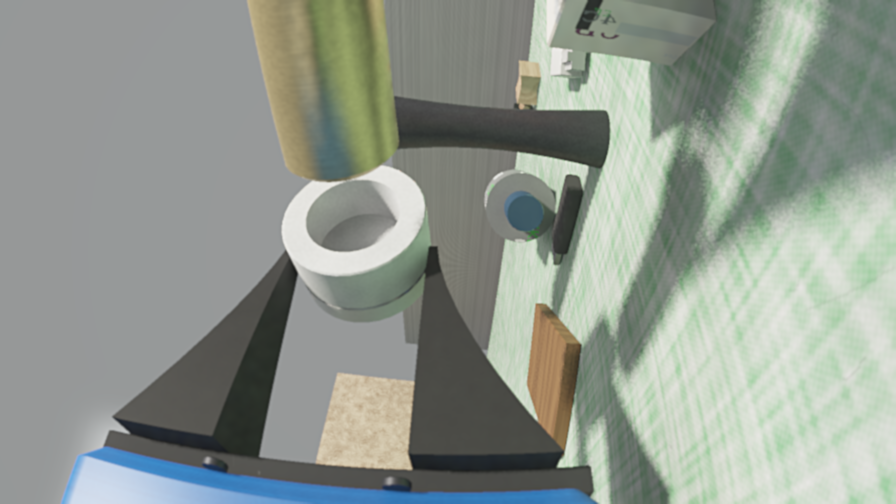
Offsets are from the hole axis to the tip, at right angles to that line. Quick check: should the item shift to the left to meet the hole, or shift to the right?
It should shift to the left.

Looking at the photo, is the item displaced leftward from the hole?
No

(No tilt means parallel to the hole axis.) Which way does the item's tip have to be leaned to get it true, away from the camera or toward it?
Away

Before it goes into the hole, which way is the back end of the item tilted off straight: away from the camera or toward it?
The back end is tilted 10.3° away from the camera.

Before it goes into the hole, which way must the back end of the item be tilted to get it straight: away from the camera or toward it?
The back end must be tilted 10.3° toward the camera.

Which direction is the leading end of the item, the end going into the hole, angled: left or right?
left

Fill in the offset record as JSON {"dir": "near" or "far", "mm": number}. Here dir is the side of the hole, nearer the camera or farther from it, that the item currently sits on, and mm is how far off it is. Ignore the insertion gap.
{"dir": "near", "mm": 4}
